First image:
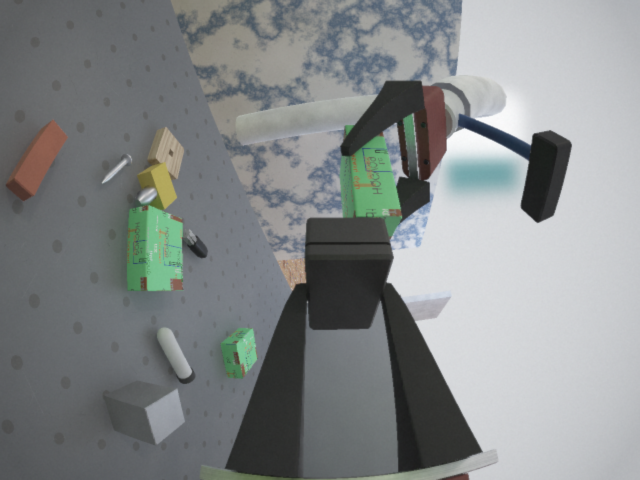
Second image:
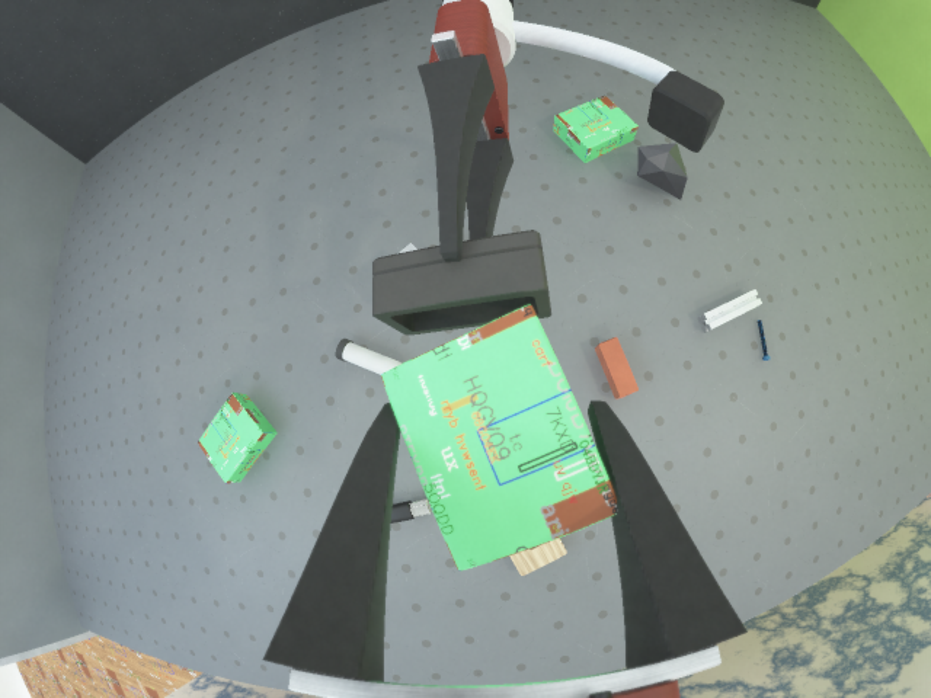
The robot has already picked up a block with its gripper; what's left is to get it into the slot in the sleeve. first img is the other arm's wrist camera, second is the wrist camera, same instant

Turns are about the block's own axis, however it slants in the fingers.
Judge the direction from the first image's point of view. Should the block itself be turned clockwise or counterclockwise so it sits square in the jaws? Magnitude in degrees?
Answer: counterclockwise, 16 deg

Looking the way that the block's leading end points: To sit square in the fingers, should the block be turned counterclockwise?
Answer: no

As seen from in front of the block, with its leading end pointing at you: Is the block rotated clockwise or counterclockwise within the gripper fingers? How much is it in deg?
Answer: clockwise, 16 deg

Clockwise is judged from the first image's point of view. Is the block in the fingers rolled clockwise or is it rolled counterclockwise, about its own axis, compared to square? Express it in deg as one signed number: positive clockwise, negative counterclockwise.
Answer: 16
